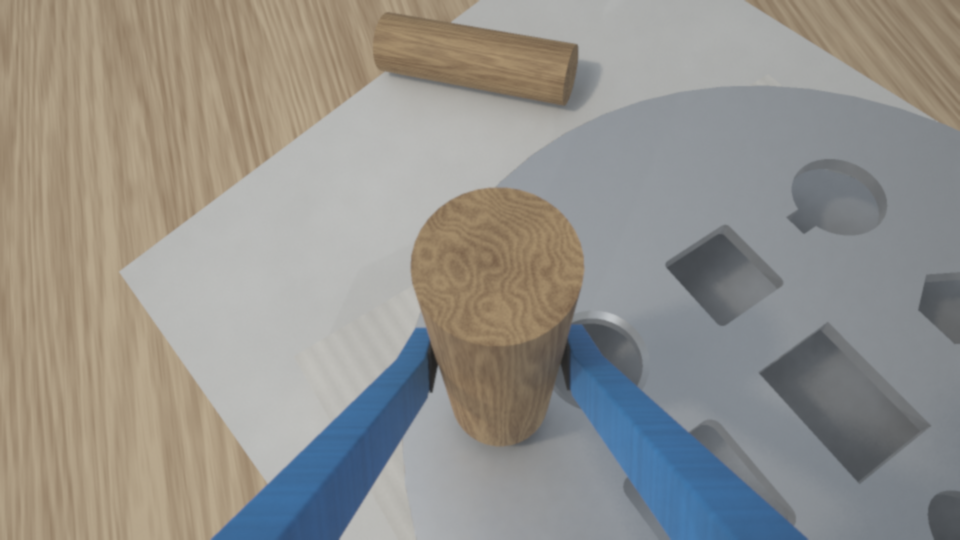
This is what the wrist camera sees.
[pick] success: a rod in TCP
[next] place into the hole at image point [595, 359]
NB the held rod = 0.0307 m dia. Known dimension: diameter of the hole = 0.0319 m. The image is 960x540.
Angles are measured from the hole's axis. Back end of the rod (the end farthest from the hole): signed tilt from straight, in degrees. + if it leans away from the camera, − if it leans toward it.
-4°

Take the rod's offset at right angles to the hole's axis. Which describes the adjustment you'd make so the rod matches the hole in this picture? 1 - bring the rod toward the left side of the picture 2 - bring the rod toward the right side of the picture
2

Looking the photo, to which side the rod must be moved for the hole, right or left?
Right

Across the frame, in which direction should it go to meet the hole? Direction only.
right

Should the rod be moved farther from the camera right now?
Yes

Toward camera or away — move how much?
21 mm away from the camera.
